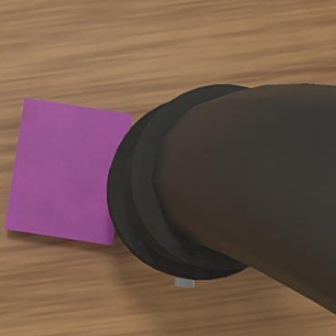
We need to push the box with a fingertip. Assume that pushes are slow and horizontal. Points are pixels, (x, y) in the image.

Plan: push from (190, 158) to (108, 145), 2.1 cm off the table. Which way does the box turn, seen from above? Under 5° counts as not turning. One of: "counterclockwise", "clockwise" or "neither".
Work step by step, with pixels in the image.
In the image, it goes mostly left.
The center of mass is at (68, 173).
The push's line passes above the center of mass.
Pushing left, above the center of mass, turns it counterclockwise.
Answer: counterclockwise
